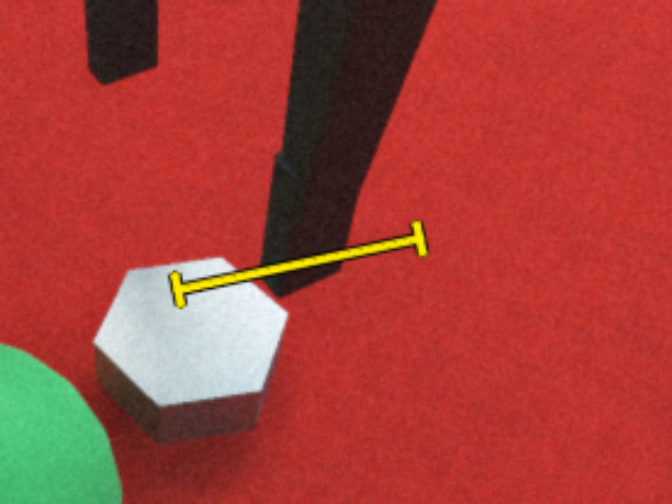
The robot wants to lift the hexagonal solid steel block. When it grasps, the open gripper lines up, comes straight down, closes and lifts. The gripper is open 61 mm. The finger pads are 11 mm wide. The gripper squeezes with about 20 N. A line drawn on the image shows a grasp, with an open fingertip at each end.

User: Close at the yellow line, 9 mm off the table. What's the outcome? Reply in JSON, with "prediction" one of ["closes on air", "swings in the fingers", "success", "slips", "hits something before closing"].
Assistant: {"prediction": "hits something before closing"}
